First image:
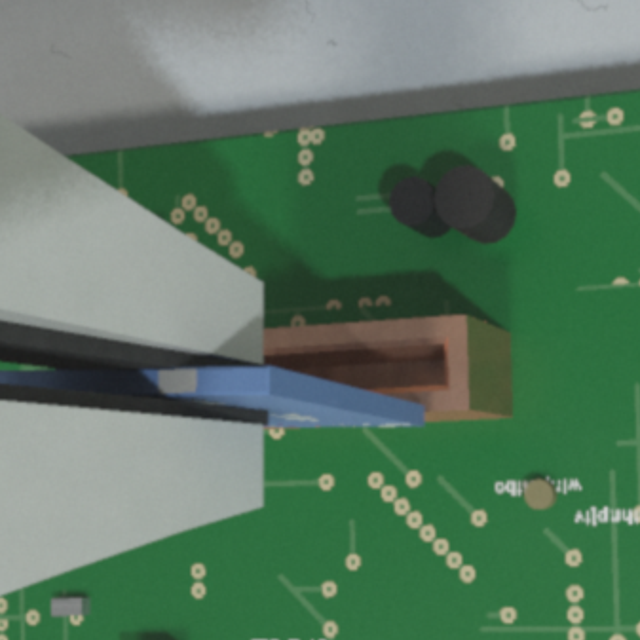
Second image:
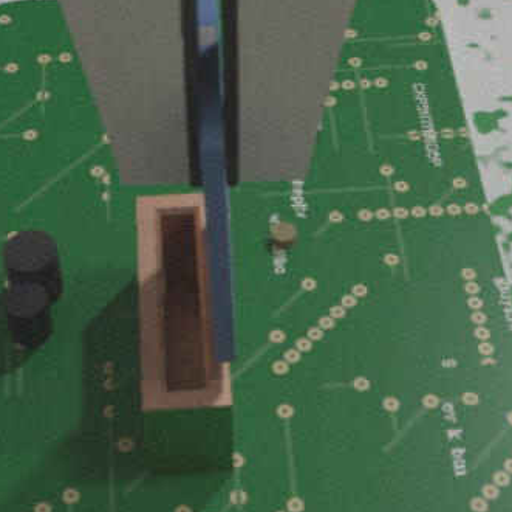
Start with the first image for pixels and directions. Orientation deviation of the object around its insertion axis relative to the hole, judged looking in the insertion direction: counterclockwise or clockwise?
clockwise
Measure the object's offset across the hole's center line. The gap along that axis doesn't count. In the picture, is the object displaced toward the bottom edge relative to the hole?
Yes
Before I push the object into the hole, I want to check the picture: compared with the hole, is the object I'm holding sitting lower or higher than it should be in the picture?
lower
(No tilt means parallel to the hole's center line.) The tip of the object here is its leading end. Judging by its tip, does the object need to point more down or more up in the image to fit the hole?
up
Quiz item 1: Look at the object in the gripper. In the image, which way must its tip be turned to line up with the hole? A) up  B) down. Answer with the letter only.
A
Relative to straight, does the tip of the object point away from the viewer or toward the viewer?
away
